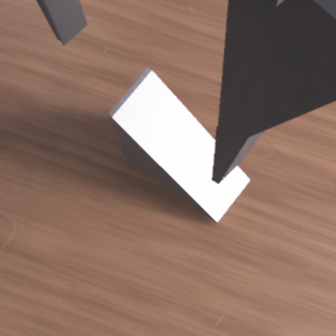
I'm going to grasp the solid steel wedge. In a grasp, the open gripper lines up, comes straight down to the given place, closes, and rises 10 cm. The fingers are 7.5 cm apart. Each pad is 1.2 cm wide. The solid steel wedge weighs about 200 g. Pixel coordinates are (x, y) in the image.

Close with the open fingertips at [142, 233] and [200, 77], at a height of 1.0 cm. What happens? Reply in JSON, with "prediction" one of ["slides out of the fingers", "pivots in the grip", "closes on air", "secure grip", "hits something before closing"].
{"prediction": "secure grip"}
